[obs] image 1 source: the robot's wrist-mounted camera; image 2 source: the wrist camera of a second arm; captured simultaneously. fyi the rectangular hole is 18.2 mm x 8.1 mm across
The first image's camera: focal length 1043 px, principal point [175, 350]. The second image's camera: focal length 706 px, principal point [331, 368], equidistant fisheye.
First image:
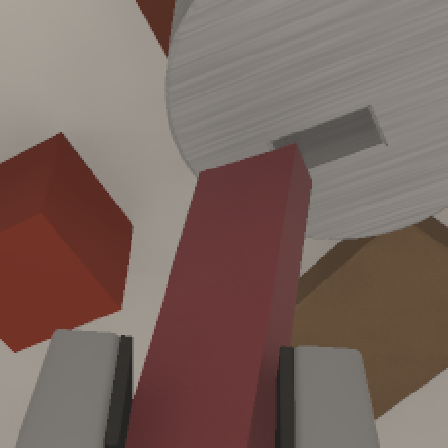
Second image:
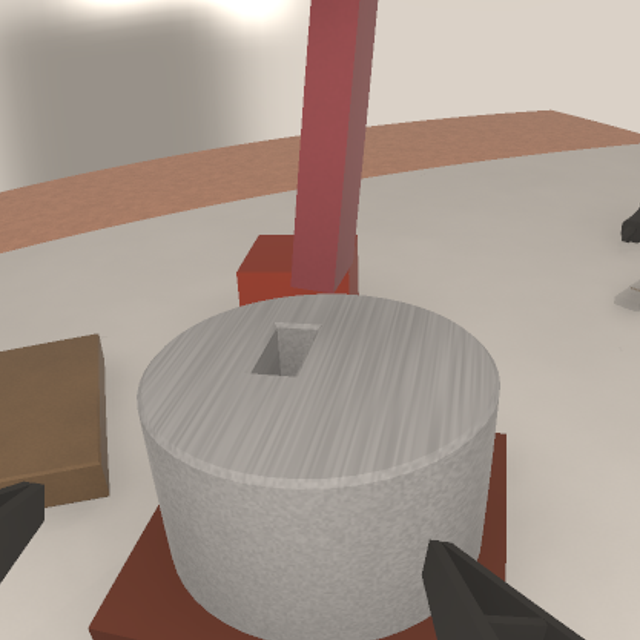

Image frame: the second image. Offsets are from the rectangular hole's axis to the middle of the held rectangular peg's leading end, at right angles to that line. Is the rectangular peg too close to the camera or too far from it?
Too far
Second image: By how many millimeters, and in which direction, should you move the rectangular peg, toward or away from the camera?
9.9 mm toward the camera
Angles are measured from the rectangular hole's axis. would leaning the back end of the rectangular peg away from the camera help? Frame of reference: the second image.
no
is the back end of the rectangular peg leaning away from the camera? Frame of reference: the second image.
yes
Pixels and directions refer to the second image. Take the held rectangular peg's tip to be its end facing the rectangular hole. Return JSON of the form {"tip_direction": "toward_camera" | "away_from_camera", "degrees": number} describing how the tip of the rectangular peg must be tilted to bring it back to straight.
{"tip_direction": "away_from_camera", "degrees": 2}
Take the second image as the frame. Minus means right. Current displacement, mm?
-8.0 mm
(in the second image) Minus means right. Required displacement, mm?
8.0 mm
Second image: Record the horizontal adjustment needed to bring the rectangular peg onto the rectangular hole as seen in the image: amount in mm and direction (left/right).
8.0 mm left
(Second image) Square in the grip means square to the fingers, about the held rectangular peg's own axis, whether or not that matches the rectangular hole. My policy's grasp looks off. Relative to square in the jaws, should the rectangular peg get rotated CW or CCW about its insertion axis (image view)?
CW
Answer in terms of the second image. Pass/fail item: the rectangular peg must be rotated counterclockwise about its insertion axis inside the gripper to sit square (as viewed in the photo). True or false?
False
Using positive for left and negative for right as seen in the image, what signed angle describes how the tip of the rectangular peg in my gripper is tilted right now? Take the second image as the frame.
7°
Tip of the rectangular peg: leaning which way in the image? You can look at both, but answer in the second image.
Left
